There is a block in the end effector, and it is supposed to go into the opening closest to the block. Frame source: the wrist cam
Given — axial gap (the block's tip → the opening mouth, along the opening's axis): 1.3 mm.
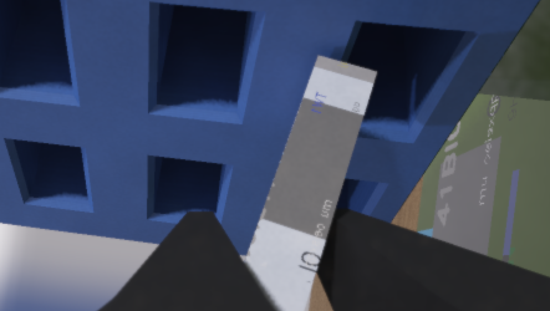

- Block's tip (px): (332, 96)
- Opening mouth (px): (387, 88)
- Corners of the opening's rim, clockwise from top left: (362, 28), (466, 38), (408, 137), (323, 128)
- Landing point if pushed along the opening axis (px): (333, 90)
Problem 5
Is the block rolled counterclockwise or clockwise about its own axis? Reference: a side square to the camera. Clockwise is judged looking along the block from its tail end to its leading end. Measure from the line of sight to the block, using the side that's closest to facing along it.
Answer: Clockwise
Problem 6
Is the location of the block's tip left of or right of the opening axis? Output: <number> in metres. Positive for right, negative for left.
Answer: -0.0086
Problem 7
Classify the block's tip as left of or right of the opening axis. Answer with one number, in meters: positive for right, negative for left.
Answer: -0.0086
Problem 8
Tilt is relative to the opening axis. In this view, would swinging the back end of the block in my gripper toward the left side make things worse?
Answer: Yes
